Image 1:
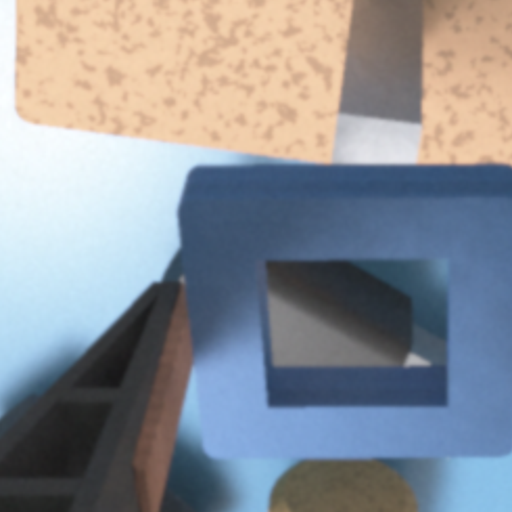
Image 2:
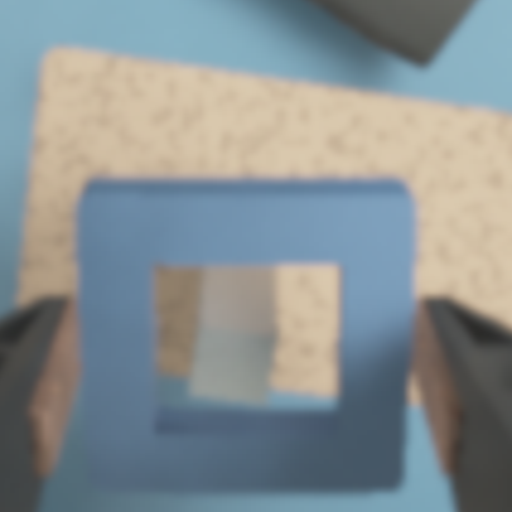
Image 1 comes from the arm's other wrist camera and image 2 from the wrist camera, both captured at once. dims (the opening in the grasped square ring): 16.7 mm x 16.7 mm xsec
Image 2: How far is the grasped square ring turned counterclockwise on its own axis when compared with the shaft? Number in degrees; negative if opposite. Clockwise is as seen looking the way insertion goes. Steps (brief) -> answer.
Across its leading end, its midline runs from (88, 325) to (404, 326)
Matched to the shaft, that would run from (89, 303) to (402, 348)
So it's rolled about 9° counterclockwise
Answer: 9
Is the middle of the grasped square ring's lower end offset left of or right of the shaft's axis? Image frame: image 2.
right
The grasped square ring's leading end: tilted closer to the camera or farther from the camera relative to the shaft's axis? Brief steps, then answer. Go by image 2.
If it were straight, the grasped square ring would be seen about 27° from end-on
It's seen about 23° from end-on
Its back end leans 27 - 23 = 4° closer to the camera, so its leading end points farther from the camera
Answer: farther
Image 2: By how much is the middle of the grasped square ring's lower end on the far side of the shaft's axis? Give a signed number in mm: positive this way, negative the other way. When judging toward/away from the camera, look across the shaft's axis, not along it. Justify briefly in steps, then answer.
Image 2: leading end at (246, 327), shaft at (233, 366)
Image 1: leading end at (358, 296), shaft at (374, 156)
Let g be the gap along the axis, d the offset away from image 2's camera, and s the offset to the right in image 2
s ≈ 1.1 mm
In image 2 it looks -3.6 mm out along the axis: 0.48 g + 0.88 d - 0.01 s = -3.6
In image 1 it looks 13.0 mm out along the axis: 0.48 g - 0.87 d + 0.06 s = 13.0
Solving: g = 9.8 mm, d = -9.4 mm
Answer: -9.4
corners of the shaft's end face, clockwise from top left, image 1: (337, 113), (422, 124), (410, 198), (327, 187)
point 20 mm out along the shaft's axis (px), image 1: (365, 273)
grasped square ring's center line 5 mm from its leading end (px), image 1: (355, 330)
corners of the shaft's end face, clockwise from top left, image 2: (199, 325), (279, 336), (266, 404), (189, 394)
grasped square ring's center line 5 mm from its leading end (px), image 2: (246, 350)
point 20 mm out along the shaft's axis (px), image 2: (230, 473)
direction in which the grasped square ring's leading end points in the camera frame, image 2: [0.01, -0.17, 0.98]
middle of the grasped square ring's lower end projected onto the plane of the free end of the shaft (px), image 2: (247, 284)
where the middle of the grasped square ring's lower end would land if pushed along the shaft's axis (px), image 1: (362, 239)
